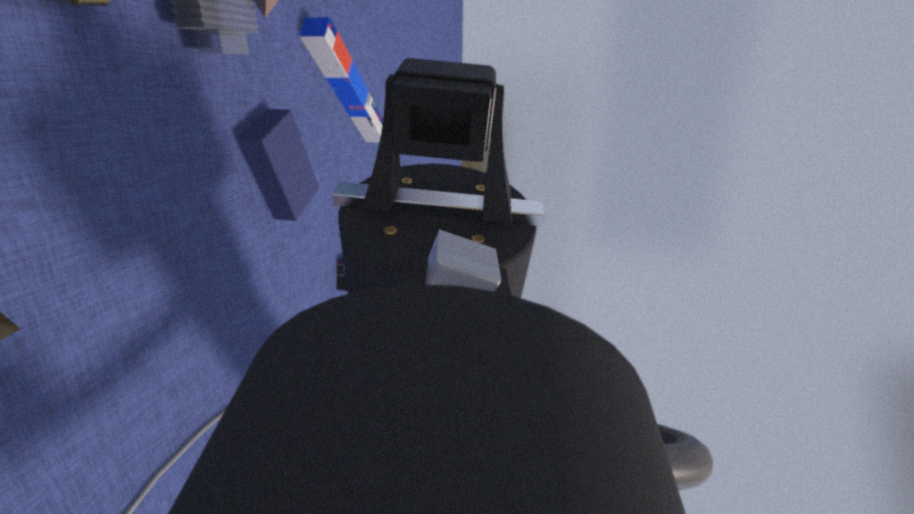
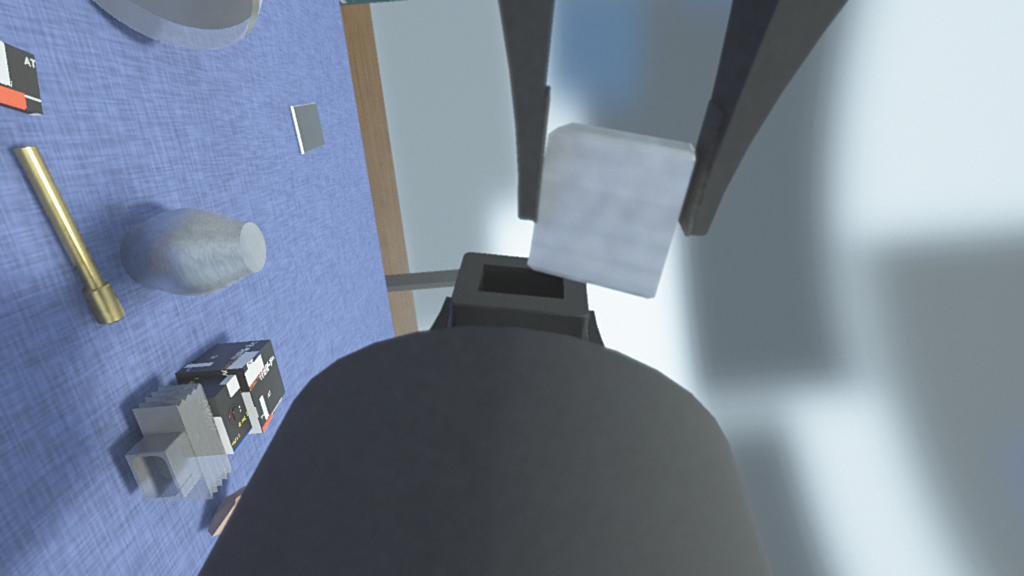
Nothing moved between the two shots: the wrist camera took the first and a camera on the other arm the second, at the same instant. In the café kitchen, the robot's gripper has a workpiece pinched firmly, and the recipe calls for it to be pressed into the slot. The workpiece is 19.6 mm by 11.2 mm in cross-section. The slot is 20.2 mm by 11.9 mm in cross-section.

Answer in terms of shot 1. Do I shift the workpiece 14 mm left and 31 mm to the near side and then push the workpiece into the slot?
No. Tilt the workpiece's back end 3° left and 10° to the far side, pivoting on its leading end. Twist it 16° counterclockwise, as seen from its back end. Then make that move, and guide it straight in.
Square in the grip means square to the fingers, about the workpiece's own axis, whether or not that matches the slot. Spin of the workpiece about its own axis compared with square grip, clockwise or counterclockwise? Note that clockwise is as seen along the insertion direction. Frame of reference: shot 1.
Clockwise
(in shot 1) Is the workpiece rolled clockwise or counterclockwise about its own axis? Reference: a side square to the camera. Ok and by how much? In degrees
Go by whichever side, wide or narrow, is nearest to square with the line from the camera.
Clockwise, 22°
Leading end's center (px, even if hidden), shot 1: [461, 252]
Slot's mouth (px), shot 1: [439, 125]
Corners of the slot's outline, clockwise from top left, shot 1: [409, 104], [471, 110], [468, 145], [408, 139]
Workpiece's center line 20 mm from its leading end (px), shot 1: [462, 284]
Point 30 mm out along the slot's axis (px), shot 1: [428, 166]
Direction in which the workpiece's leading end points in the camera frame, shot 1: [0.00, -0.47, 0.88]
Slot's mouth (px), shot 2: [522, 280]
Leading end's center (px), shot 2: [594, 273]
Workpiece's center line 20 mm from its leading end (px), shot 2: [623, 146]
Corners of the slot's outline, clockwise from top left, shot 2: [483, 264], [563, 271], [564, 299], [477, 291]
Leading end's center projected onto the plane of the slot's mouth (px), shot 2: [573, 382]
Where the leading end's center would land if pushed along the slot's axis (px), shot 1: [465, 212]
